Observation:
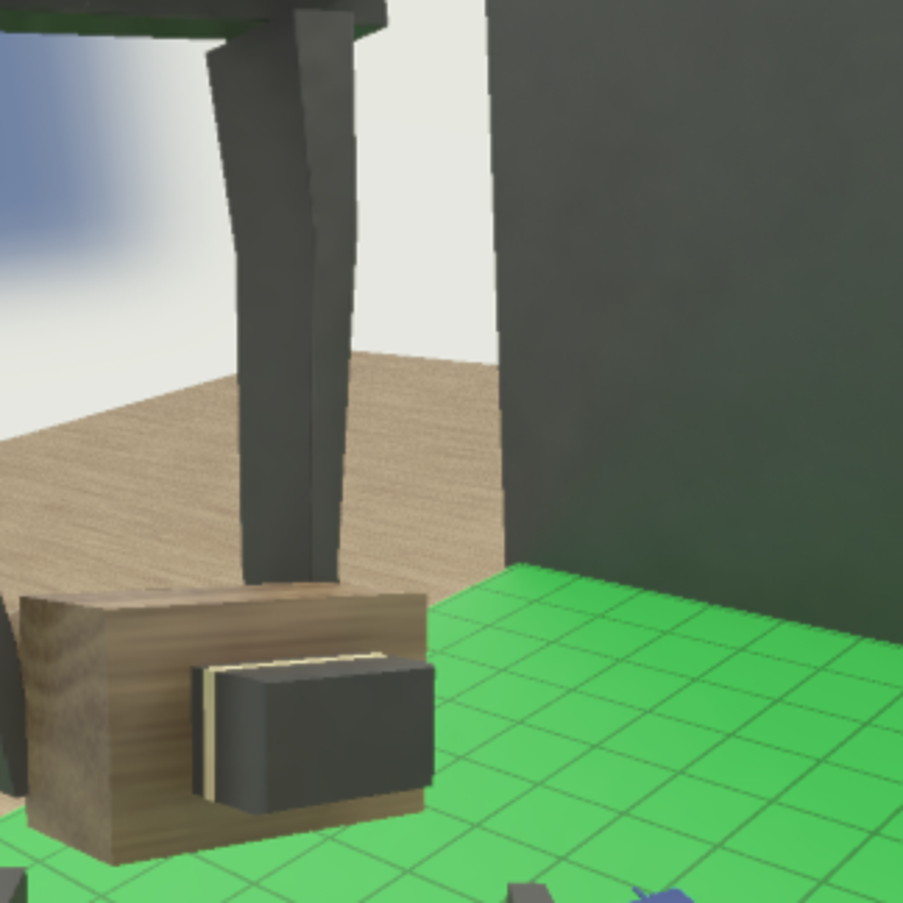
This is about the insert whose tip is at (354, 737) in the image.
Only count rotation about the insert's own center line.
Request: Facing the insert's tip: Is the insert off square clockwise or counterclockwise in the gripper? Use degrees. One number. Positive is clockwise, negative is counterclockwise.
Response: 9
